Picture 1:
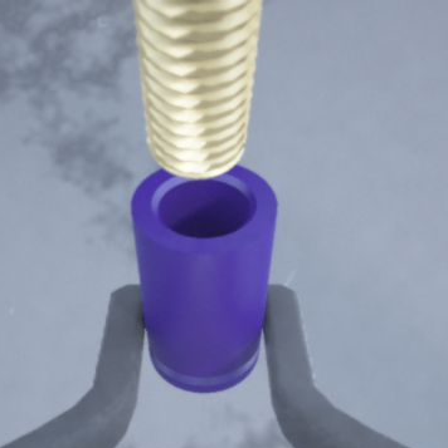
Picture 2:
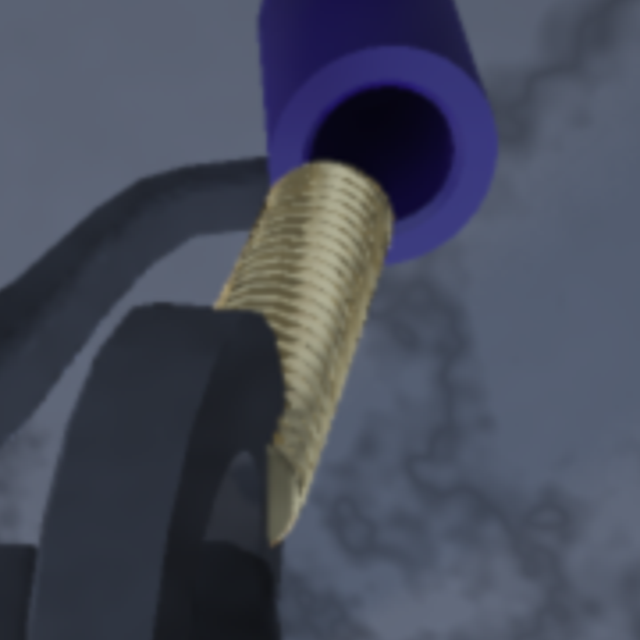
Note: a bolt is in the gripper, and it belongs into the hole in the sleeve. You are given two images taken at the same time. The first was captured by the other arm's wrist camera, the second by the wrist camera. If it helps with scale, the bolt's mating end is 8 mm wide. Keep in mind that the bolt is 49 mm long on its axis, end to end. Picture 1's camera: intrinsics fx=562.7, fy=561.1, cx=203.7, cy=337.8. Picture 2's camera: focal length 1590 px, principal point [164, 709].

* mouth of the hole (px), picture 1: [204, 202]
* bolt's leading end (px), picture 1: [196, 142]
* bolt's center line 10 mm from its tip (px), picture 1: [197, 31]
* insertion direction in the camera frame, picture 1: [0.00, 0.62, 0.79]
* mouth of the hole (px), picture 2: [382, 161]
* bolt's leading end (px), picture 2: [328, 222]
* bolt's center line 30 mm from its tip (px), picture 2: [204, 529]
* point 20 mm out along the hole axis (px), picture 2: [414, 320]
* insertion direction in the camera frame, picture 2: [0.01, -0.68, 0.73]
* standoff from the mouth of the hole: 9.2 mm
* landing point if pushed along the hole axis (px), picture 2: [319, 155]
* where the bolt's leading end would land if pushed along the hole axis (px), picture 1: [197, 230]
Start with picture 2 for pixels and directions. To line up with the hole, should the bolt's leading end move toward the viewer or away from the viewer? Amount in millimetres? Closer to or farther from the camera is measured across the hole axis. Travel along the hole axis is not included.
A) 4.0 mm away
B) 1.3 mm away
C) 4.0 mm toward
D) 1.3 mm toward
B
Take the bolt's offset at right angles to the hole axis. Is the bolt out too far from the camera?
No
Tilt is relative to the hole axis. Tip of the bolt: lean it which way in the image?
Left
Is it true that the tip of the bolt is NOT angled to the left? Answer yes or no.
yes
